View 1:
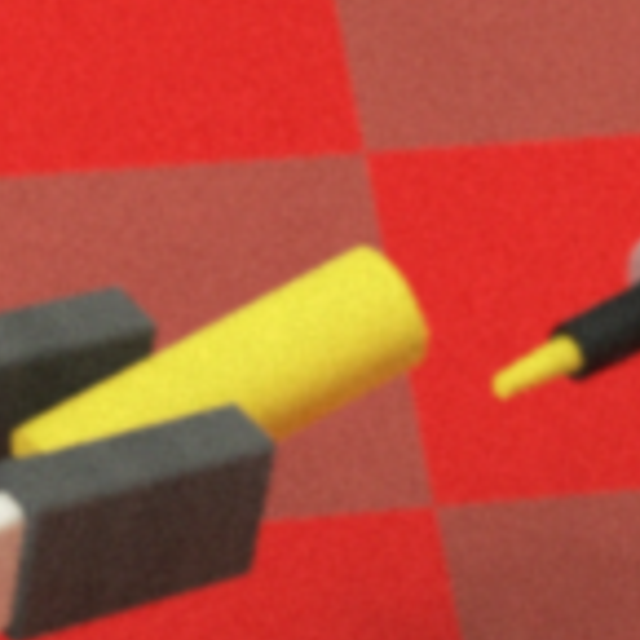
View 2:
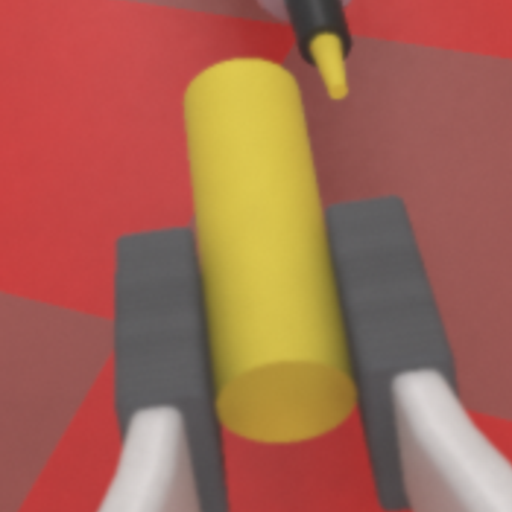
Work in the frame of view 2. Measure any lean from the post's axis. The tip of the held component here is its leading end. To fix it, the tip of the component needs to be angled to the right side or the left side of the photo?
It needs to be angled to the left side.
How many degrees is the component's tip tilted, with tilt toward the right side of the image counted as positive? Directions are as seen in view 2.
2.3°
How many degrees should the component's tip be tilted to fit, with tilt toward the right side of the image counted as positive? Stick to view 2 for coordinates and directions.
-2.3°
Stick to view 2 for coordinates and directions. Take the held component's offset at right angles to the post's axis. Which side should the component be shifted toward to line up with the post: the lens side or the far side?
the far side
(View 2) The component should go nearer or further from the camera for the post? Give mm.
Further, 5 mm.
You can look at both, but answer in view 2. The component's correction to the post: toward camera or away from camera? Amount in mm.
Away from camera, 5 mm.
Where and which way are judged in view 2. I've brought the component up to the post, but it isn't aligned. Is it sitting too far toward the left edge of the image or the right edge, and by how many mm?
The left edge, 9 mm
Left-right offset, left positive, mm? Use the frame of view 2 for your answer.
9 mm
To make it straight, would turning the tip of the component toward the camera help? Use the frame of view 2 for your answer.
No
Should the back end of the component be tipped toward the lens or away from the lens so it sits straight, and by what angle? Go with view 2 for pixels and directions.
Toward the lens, 6.4°
